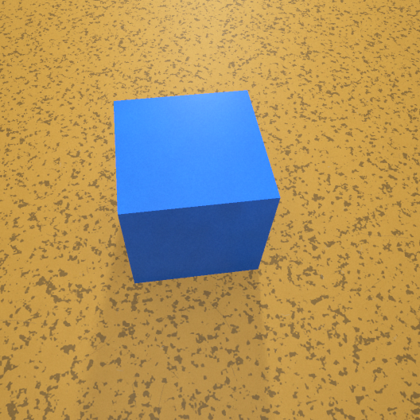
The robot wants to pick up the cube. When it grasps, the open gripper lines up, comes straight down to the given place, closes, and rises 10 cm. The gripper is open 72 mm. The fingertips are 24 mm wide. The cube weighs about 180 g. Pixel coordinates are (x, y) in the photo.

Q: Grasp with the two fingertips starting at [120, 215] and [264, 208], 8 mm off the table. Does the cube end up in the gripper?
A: Yes
